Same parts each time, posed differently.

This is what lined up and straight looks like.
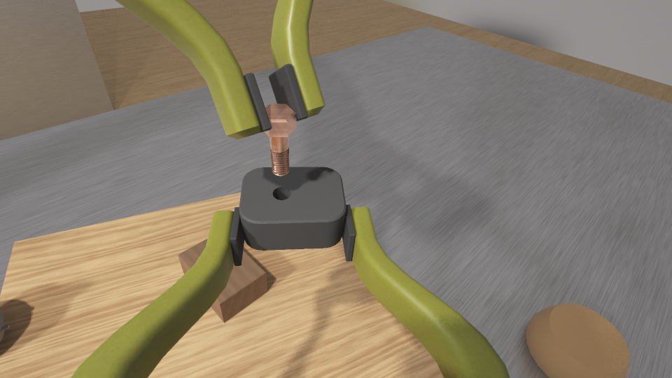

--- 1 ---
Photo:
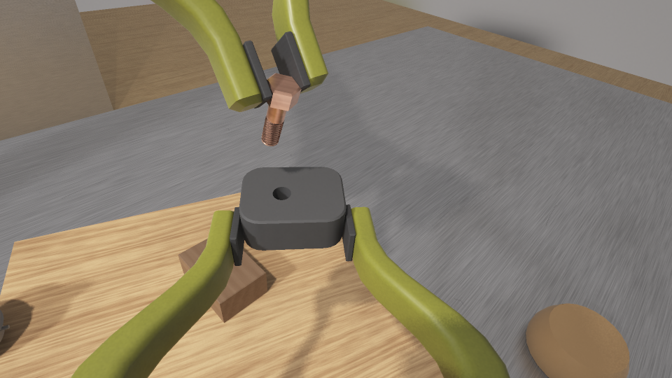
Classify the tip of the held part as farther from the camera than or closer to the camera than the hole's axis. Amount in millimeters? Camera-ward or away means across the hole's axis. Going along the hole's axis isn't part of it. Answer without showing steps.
Farther, 7.2 mm
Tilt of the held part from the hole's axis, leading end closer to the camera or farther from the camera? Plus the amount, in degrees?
Farther, 7°
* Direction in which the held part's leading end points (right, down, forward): [-0.31, 0.60, 0.74]

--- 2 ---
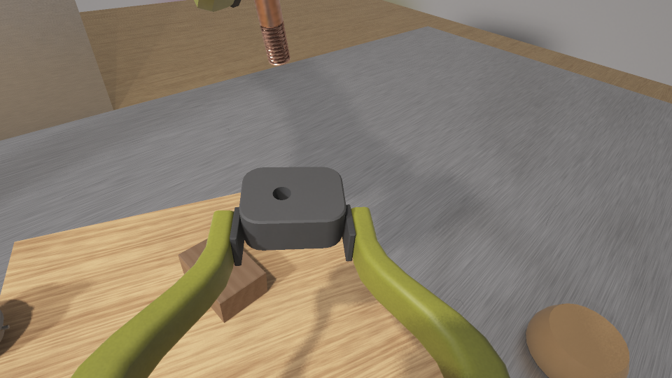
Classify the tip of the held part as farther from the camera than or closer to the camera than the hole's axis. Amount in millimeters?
Farther, 1.0 mm
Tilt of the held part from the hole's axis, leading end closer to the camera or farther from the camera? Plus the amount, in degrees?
Farther, 5°
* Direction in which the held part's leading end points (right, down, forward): [0.07, 0.62, 0.78]

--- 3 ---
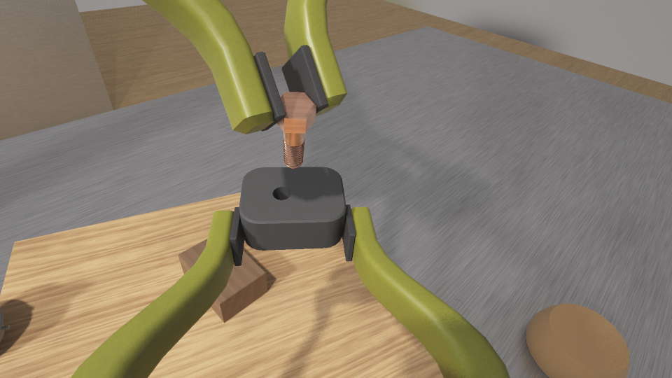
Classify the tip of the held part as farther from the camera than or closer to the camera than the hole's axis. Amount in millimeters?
Closer, 8.0 mm
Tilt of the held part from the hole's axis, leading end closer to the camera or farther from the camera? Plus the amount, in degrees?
Farther, 11°
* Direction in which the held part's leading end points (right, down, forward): [-0.12, 0.55, 0.83]

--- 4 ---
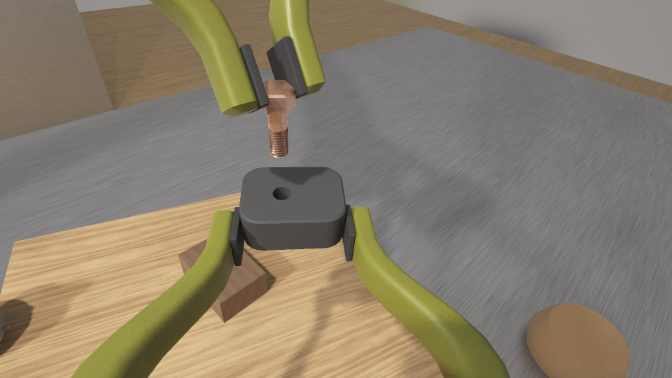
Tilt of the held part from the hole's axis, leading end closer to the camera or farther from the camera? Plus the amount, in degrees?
0°
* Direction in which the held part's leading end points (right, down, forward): [-0.07, 0.70, 0.71]

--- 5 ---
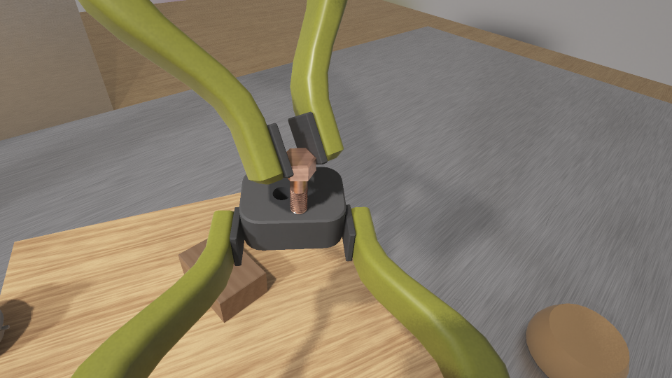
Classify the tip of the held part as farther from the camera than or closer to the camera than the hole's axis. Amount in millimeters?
Closer, 7.5 mm
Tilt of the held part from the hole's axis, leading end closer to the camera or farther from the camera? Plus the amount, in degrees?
0°
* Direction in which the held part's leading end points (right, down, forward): [-0.07, 0.70, 0.71]

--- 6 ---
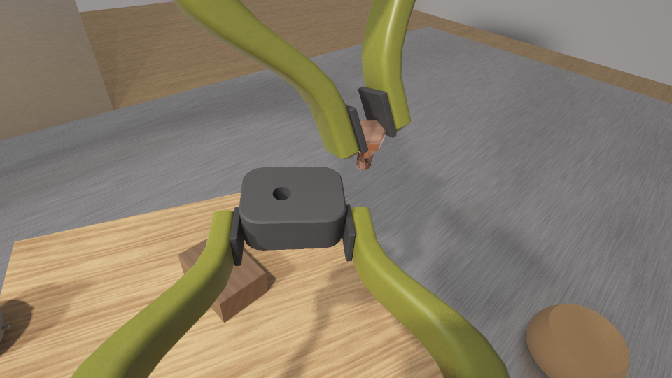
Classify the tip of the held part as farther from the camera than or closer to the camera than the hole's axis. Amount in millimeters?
Farther, 17.6 mm
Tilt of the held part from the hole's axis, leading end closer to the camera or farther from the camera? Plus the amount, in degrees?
Farther, 20°
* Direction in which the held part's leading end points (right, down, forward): [-0.04, 0.41, 0.91]

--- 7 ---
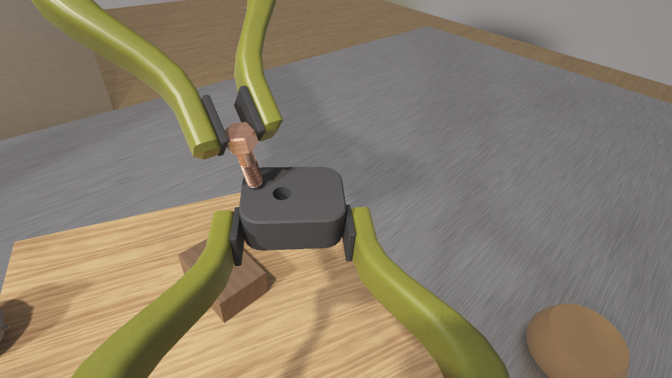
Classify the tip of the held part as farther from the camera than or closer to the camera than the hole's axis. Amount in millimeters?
Farther, 5.0 mm
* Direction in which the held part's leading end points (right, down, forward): [0.07, 0.69, 0.72]
